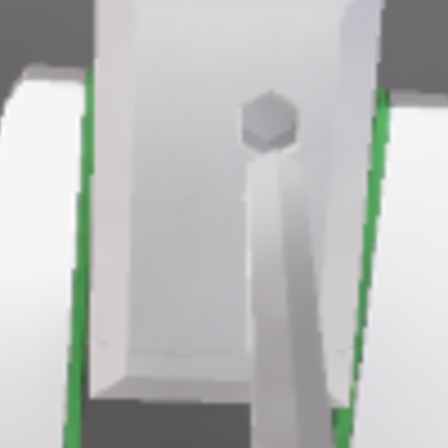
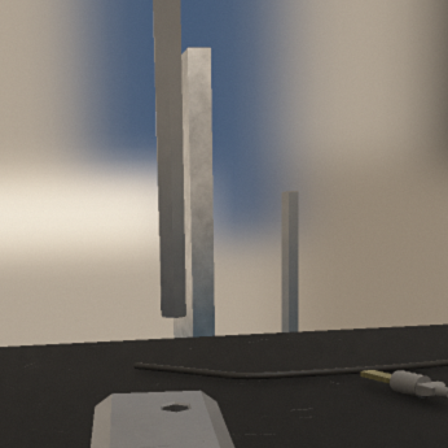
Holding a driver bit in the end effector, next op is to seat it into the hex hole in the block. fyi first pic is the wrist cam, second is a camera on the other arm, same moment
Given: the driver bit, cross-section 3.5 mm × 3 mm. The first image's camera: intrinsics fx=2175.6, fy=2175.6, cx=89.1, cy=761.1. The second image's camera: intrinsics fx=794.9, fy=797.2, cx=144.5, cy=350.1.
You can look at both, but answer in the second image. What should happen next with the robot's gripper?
It's lined up and straight, so slide it straight in.
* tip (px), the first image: (273, 179)
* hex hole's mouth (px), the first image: (269, 127)
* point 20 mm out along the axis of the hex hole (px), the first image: (276, 223)
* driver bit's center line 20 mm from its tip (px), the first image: (281, 294)
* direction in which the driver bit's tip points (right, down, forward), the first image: [0.05, -0.50, 0.86]
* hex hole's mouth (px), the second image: (175, 406)
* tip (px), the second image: (173, 316)
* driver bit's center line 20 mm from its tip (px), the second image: (169, 147)
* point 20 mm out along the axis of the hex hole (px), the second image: (172, 247)
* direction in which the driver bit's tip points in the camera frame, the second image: [0.03, 0.97, 0.23]
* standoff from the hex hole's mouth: 11.6 mm
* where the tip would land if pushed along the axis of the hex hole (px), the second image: (175, 406)
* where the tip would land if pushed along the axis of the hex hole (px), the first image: (269, 127)
